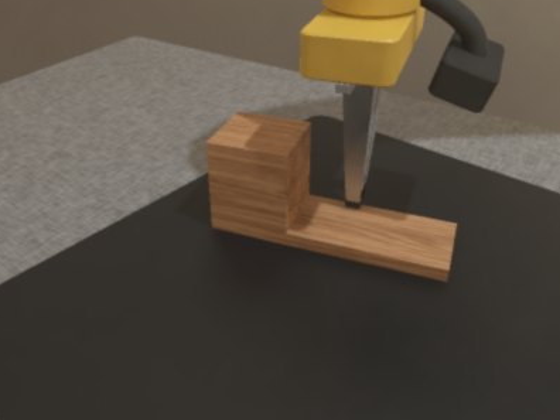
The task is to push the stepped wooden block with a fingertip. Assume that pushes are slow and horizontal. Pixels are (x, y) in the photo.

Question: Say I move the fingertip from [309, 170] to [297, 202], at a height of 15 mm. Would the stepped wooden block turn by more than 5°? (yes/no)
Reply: yes
